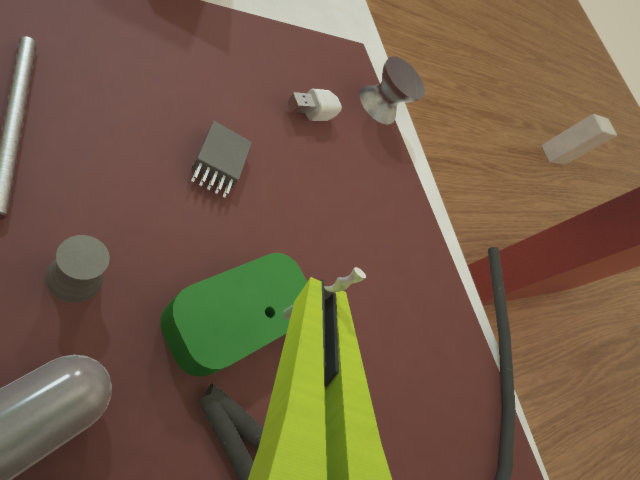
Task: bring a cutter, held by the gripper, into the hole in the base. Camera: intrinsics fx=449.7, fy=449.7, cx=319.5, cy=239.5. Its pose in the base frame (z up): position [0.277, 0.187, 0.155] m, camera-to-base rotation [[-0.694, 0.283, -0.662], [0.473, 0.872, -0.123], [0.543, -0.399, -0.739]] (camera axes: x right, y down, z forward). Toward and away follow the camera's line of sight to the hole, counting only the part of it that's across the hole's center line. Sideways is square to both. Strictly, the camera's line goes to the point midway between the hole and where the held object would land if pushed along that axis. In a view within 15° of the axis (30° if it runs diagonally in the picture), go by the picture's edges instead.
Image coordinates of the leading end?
(286, 314)

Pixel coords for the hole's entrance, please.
(270, 312)

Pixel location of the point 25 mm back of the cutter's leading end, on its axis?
(316, 297)

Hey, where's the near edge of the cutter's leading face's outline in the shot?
(282, 317)

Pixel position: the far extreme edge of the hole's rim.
(274, 309)

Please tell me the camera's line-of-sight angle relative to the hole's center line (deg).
32

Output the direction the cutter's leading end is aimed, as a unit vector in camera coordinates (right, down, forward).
[-0.41, 0.34, 0.85]

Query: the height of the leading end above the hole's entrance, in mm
14.4

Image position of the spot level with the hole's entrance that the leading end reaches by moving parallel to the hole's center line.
(267, 325)

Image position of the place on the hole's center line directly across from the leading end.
(289, 300)

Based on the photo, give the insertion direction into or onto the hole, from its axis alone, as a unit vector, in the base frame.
[0.00, 0.00, -1.00]

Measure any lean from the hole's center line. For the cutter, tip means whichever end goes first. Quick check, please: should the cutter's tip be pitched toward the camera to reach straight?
Yes

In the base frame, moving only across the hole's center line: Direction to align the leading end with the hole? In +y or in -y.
-y

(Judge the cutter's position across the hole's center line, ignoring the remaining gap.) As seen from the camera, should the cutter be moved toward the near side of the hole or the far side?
far

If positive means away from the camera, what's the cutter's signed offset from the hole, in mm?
-3.9 mm
